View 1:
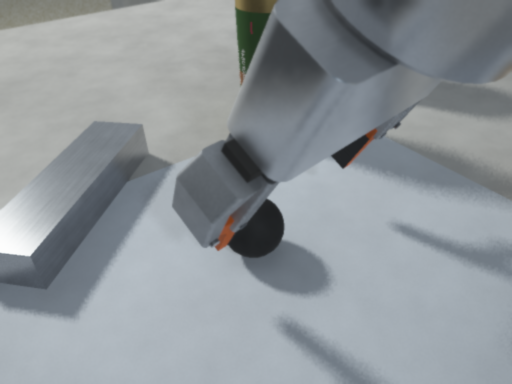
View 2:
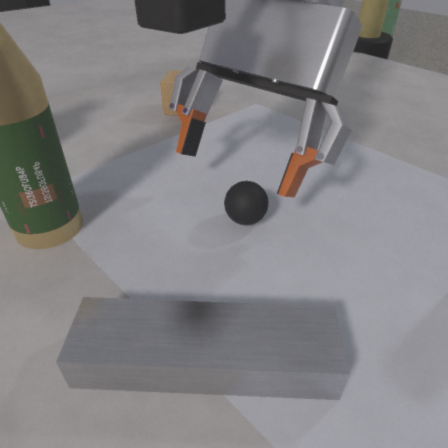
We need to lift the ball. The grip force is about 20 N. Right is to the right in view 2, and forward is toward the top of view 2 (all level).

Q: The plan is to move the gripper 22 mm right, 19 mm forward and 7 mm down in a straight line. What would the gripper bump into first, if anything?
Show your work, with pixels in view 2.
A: Path of the gripper's tip: (232, 173) to (257, 168)
Height above the table: 36 mm to 29 mm
Nothing is in the way.
Answer: Nothing
